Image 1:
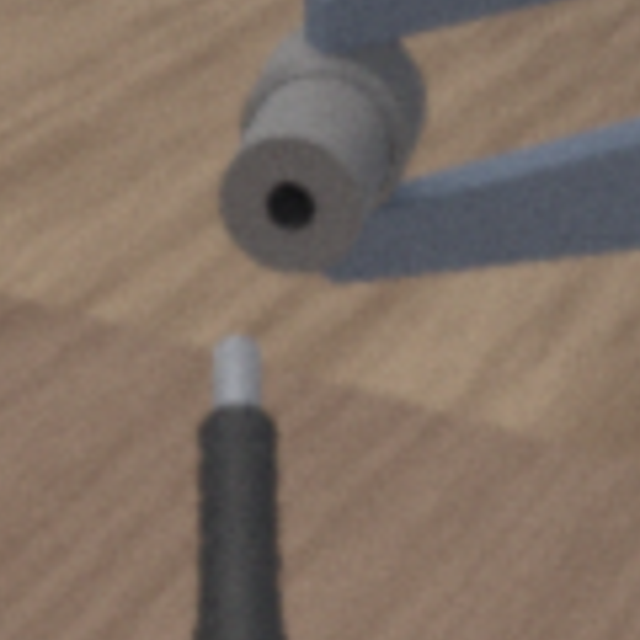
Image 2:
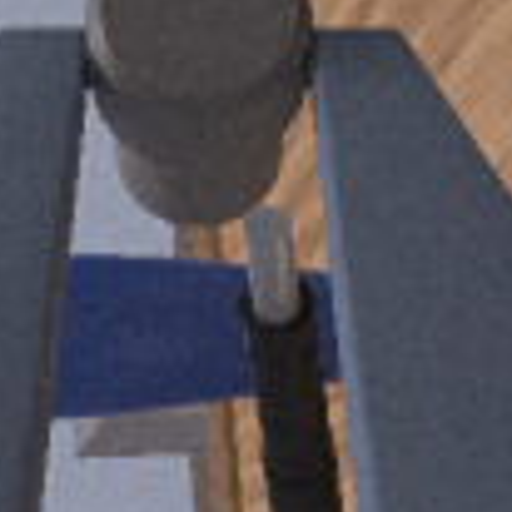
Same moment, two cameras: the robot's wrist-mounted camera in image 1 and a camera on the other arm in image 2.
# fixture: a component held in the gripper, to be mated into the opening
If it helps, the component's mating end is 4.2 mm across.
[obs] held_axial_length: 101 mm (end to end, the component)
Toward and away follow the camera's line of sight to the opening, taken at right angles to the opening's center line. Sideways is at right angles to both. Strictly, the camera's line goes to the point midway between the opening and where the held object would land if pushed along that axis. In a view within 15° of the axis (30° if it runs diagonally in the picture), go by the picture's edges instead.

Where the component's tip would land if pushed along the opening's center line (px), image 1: (280, 264)
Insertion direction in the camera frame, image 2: [0.00, -0.45, -0.89]
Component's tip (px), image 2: (265, 224)

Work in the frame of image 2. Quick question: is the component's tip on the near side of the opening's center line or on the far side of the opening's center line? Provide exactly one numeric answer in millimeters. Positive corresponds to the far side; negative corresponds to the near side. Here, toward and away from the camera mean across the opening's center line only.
1

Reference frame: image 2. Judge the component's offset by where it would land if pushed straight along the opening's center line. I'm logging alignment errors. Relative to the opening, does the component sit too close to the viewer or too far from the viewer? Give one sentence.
It sits too far from the viewer.
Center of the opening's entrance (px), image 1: (290, 206)
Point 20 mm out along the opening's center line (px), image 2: (198, 247)
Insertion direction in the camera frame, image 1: [0.26, -0.66, 0.71]
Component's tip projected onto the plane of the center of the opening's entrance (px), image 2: (270, 140)

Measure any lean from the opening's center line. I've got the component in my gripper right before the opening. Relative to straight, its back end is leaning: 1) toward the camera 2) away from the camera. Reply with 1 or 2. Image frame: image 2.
1

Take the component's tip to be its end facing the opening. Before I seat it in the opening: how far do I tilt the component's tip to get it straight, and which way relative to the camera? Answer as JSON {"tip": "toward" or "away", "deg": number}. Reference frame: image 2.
{"tip": "toward", "deg": 14}
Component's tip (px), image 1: (237, 354)
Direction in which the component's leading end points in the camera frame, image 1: [0.01, -0.75, 0.66]
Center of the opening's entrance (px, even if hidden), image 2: (198, 150)
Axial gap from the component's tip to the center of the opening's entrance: 17 mm
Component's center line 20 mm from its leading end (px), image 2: (284, 356)
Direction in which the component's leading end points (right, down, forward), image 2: [-0.11, -0.65, -0.75]
